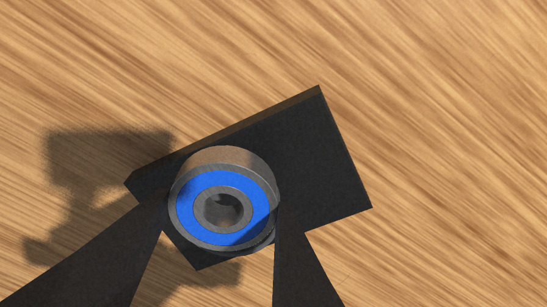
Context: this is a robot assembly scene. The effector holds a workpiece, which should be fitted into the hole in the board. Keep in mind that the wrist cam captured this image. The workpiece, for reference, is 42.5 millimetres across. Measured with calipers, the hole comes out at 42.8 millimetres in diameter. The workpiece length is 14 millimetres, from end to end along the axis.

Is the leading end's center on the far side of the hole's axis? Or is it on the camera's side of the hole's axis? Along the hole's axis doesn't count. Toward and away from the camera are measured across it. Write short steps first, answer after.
Leading end at (226, 190), hole at (228, 219)
Gap along the axis ≈ 3.9 mm
Pushed straight in, it lands at (228, 185)
Its miss has a component of 33.0 px towards the camera
Scale that way ≈ 1.8 px/mm
Offset = 33.0 / 1.8 = 18.3 mm
Answer: camera's side
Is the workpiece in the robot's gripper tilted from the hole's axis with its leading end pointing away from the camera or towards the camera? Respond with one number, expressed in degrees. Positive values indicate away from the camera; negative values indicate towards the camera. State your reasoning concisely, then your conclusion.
If it were straight, the workpiece would be seen about 35° from end-on
It's seen about 34° from end-on
Its back end leans 35 - 34 = 1° towards the camera, so its leading end points away from the camera
Answer: +1
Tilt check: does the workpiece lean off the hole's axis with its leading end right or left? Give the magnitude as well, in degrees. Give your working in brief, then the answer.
Leading end at (226, 190)
10 mm back along its center line: (224, 204)
If it were straight, that would be at (223, 204)
The difference has a component of 1.1 px right
At about 2.54 px/mm, that's 1.1 / 2.54 = 0.4 mm
Its back end leans asin(0.4 / 10) = 2° that way, so its leading end points left
Answer: 2° left
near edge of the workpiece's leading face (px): (236, 146)
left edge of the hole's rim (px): (182, 209)
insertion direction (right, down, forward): [0.02, -0.47, 0.88]
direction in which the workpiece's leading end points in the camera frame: [-0.02, -0.46, 0.89]
